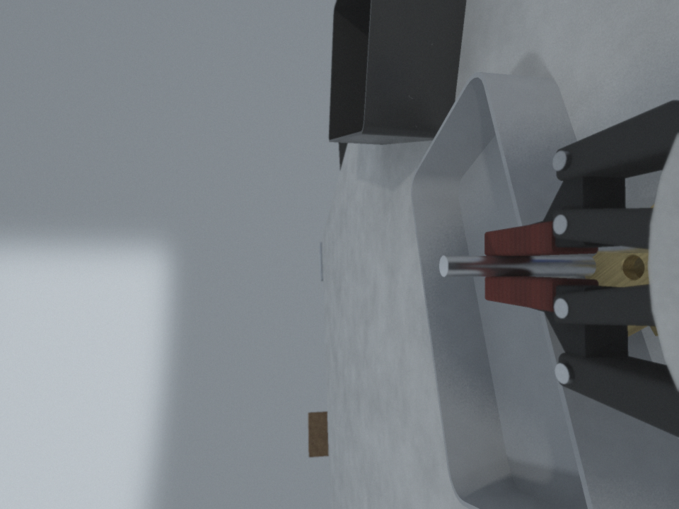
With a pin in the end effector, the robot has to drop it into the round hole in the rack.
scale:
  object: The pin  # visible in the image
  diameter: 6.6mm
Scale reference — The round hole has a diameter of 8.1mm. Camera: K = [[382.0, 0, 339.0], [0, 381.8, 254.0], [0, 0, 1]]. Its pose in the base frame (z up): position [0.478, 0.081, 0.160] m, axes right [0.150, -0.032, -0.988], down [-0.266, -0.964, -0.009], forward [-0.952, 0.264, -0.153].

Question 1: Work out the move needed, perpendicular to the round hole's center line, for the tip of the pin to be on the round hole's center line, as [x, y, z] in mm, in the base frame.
[0.8, -0.6, 0.0]

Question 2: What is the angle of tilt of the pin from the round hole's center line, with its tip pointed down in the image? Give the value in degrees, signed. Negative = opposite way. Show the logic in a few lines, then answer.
Tip at [588, 266]
50 mm back along its center line: [446, 266]
If it were straight, that would be at [446, 265]
The difference has a component of 0.6 px down in the image
At about 3.19 px/mm, that's 0.6 / 3.19 = 0.2 mm
Its tail end leans asin(0.2 / 50) = 0° that way
So: 0

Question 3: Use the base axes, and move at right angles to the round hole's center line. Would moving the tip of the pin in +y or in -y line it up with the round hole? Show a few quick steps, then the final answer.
Move down in the image ≈ 0.4 mm, along [-0.24, -0.97, 0.00]
Move away from the camera ≈ -0.9 mm, along [-0.97, 0.24, 0.00]
y: 0.4 × -0.97 + -0.9 × 0.24 = -0.6 mm
So: -y

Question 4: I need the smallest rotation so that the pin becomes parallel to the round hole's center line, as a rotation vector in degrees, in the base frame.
[0, 0, 0]

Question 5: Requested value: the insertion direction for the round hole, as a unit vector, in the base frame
[0.00, 0.00, -1.00]

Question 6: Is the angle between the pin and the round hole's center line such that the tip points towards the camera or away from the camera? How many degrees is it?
0°

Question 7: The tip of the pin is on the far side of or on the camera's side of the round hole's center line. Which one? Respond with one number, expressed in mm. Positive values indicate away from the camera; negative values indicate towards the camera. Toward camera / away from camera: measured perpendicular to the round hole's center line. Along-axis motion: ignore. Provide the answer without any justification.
0.9

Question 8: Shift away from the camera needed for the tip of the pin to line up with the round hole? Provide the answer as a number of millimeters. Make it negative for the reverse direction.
-0.9

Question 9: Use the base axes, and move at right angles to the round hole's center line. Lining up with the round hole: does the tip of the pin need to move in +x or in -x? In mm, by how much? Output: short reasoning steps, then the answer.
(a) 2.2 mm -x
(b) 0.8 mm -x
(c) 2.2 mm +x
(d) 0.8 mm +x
Move down in the image ≈ 0.4 mm, along [-0.24, -0.97, 0.00]
Move away from the camera ≈ -0.9 mm, along [-0.97, 0.24, 0.00]
x: 0.4 × -0.24 + -0.9 × -0.97 = 0.8 mm
So: d

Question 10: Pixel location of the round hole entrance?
[632, 267]

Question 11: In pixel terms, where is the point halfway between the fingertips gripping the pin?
[503, 266]

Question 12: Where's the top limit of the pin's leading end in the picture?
[587, 256]

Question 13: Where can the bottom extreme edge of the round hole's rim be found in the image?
[632, 279]

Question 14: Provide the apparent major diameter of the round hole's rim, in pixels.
24 px

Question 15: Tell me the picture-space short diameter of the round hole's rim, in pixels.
22 px

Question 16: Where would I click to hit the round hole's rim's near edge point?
[643, 267]

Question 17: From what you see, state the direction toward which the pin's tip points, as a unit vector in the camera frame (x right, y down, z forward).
[0.99, 0.00, 0.15]

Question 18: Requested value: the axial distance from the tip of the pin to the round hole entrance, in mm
16.0 mm

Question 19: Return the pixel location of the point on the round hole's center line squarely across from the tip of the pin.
[590, 267]

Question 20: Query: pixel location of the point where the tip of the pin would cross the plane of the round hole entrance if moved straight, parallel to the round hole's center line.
[629, 266]
